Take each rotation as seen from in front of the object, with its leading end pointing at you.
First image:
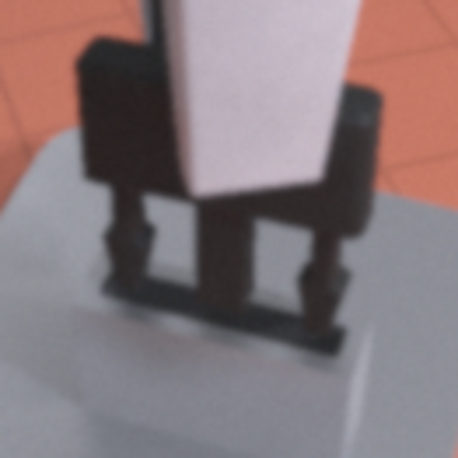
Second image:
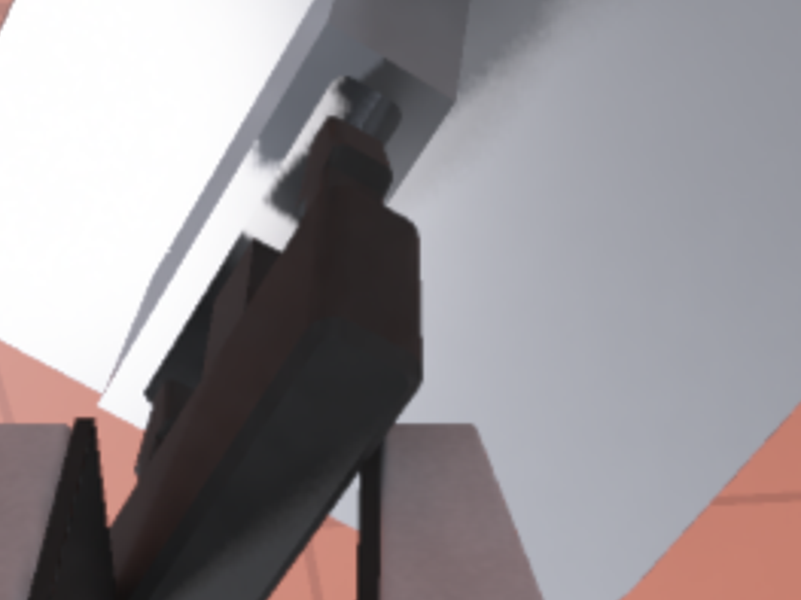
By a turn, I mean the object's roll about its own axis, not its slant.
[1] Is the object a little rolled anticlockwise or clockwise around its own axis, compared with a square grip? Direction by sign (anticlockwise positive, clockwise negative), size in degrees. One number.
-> +31.1
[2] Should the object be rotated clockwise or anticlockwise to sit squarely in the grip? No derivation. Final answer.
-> Clockwise
